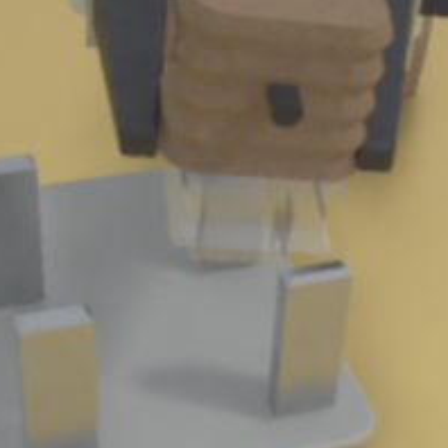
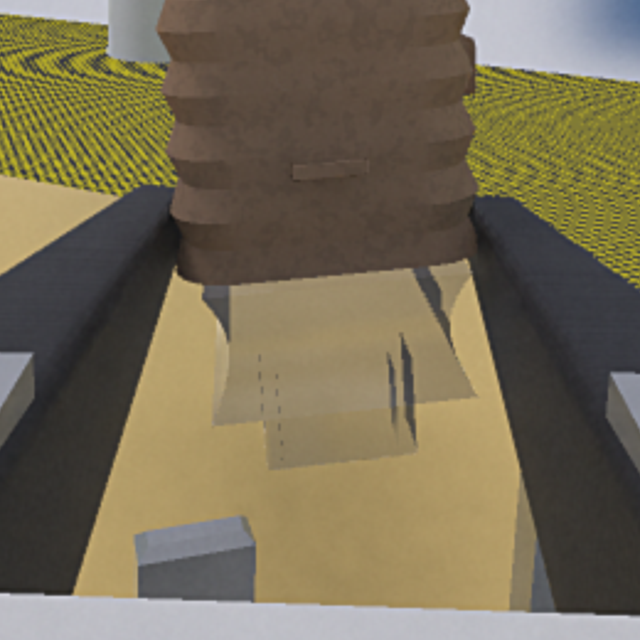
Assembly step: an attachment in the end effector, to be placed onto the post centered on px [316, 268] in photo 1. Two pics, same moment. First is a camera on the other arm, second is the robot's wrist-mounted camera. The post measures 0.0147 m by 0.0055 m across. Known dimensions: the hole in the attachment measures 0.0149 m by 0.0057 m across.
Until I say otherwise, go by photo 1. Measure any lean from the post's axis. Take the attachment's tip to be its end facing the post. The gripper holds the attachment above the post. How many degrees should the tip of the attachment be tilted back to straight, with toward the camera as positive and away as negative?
+2°
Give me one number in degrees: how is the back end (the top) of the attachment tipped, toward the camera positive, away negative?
+2°
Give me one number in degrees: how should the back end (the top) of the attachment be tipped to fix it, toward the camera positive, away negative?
-2°
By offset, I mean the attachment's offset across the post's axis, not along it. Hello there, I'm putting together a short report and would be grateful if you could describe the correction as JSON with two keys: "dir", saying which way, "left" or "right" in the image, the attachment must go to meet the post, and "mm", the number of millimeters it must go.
{"dir": "right", "mm": 17.2}
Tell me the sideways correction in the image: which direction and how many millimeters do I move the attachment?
Right, 17.2 mm
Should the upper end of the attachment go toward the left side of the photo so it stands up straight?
Yes
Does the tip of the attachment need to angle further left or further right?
Further right
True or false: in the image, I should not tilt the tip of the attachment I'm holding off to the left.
True
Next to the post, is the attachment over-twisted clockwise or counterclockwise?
clockwise
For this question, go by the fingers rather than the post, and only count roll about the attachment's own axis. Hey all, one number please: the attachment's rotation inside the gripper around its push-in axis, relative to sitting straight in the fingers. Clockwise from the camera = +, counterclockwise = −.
-6°
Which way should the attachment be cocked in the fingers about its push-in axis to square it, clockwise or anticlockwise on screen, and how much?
clockwise, 6°
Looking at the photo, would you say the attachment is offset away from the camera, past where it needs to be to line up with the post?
No
